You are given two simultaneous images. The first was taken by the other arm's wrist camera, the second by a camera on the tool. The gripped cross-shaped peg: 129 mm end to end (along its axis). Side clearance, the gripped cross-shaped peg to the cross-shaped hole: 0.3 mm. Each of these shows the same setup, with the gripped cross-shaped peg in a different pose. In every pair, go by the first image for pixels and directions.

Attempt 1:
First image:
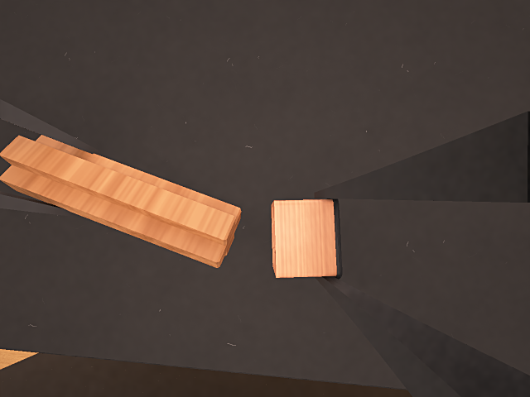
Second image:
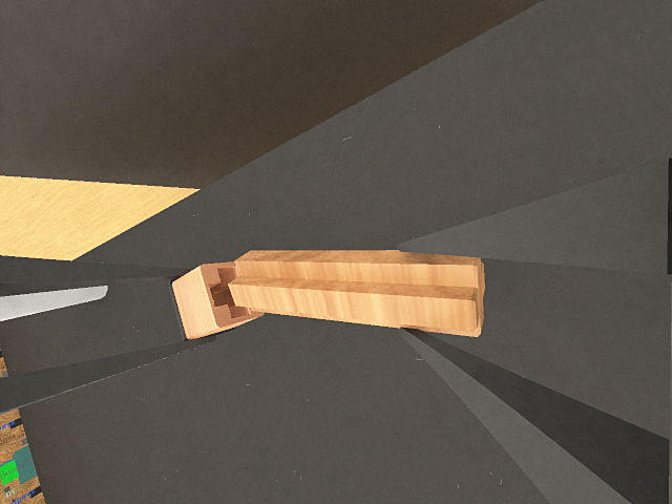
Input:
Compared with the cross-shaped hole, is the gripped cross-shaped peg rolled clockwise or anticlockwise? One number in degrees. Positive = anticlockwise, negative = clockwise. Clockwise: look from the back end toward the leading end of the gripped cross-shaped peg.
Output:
22.4
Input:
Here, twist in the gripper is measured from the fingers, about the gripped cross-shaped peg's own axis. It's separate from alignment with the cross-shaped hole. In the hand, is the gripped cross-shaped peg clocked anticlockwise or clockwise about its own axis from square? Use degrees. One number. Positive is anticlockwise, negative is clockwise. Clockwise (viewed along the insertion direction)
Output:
22.4
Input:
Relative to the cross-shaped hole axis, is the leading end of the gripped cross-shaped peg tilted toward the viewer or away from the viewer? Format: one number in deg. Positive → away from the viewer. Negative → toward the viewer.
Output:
-0.4

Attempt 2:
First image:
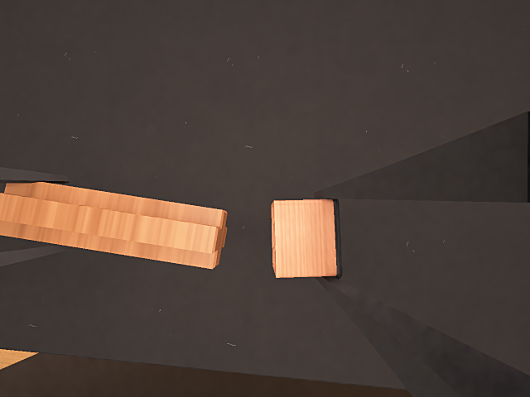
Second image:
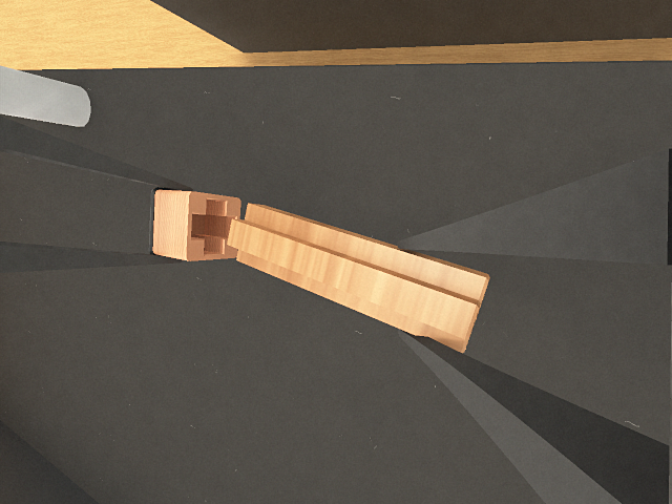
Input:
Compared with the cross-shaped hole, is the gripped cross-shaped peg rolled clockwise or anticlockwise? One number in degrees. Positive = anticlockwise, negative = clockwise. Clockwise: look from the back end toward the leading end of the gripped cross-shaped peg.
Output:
0.0
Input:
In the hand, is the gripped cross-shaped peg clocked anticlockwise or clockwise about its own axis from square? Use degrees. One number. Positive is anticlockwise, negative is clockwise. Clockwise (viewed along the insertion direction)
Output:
0.4
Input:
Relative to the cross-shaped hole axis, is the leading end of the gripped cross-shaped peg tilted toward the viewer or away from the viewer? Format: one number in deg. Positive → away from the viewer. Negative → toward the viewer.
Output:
-0.9

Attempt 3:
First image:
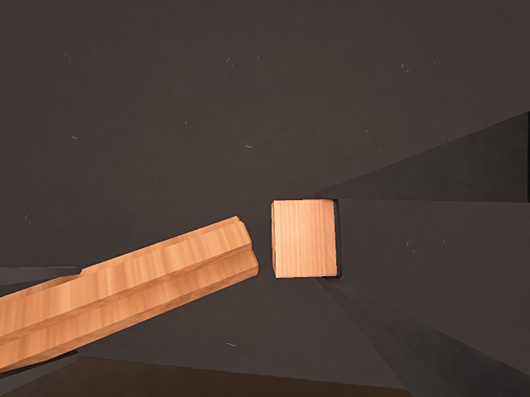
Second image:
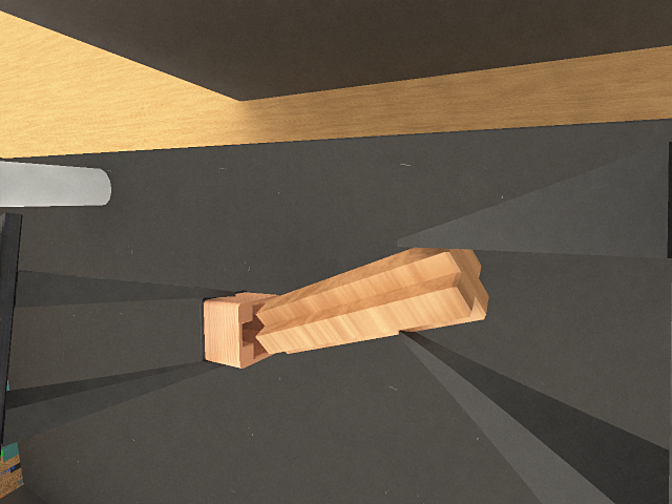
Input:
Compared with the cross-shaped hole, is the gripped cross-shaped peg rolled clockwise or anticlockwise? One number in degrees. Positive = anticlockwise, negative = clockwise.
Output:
28.9
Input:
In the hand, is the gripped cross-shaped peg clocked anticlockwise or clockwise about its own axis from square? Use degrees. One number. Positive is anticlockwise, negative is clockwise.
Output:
30.7
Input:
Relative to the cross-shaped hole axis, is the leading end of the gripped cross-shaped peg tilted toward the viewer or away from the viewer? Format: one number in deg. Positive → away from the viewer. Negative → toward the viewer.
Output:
10.2

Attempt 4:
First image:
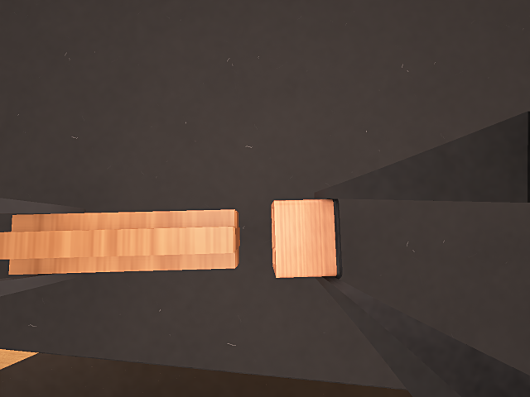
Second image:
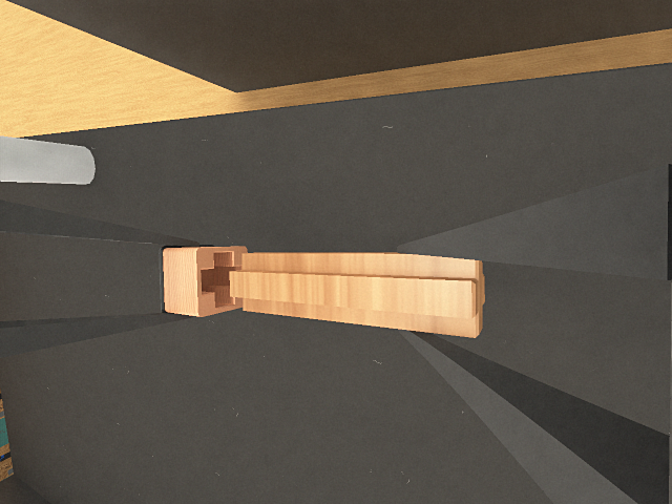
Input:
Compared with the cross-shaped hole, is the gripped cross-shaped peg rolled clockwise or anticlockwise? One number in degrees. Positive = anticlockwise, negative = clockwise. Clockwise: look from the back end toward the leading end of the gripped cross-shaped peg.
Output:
0.0
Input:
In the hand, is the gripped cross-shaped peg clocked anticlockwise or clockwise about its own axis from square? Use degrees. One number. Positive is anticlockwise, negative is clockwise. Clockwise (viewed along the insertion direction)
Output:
0.0
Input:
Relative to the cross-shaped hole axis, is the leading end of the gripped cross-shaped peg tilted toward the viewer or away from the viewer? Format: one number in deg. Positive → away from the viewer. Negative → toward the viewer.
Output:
0.0

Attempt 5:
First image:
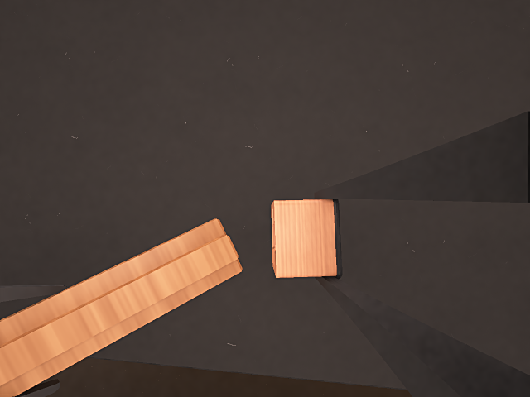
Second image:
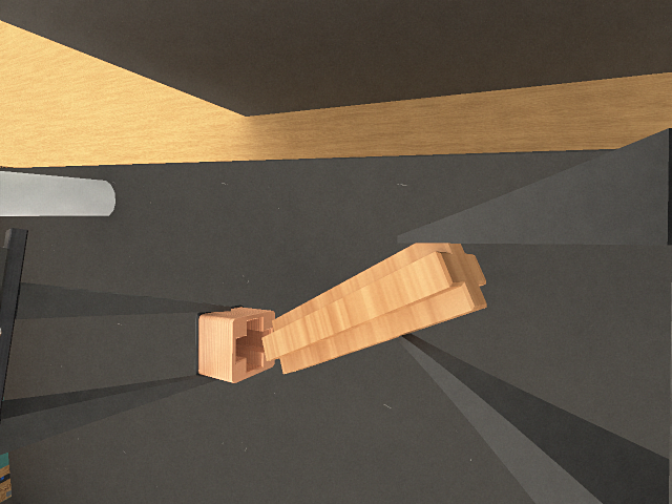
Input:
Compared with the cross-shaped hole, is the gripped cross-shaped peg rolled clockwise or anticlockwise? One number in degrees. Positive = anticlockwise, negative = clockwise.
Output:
-4.9
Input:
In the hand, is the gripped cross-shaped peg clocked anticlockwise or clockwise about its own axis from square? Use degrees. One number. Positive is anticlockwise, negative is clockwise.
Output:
-4.6
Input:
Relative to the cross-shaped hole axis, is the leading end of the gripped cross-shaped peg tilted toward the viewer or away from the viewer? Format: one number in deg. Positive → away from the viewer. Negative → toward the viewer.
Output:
12.8
